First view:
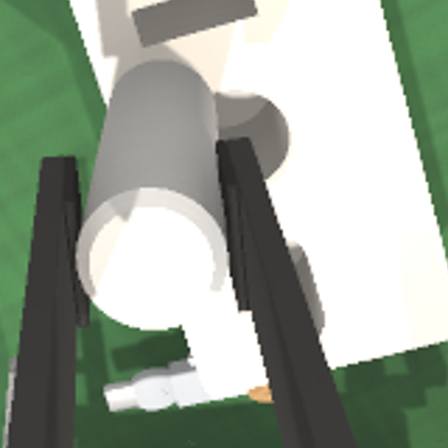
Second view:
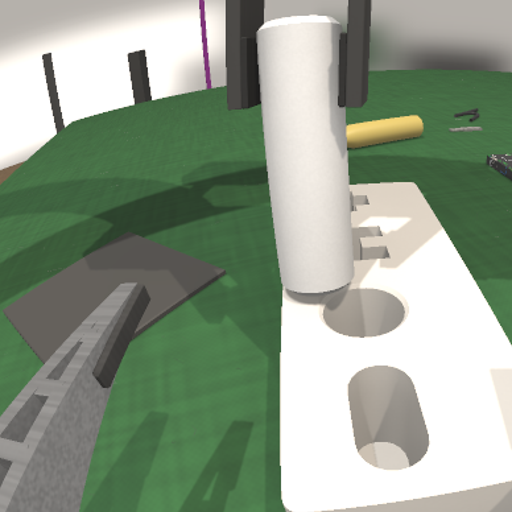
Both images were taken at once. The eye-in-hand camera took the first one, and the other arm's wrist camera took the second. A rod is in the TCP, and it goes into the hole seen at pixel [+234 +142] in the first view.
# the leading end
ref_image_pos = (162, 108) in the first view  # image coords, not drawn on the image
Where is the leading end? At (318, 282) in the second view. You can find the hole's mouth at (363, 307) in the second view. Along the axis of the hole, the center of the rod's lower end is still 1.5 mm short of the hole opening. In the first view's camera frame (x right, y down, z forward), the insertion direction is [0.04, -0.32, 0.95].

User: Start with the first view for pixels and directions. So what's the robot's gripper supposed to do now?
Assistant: Swing the rod's back end 8° away from the camera, pivoting on its leading end. Move the rod 13.4 mm right and 10.2 mm away from the camera. Then push it straight in.
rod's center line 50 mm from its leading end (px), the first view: (155, 204)
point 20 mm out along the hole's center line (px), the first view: (244, 191)
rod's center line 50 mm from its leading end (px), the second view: (303, 105)
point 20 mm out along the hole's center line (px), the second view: (362, 242)
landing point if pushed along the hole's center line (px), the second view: (318, 286)
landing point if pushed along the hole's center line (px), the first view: (161, 105)
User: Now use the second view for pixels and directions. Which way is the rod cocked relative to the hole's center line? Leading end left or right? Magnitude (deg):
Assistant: right, 1°
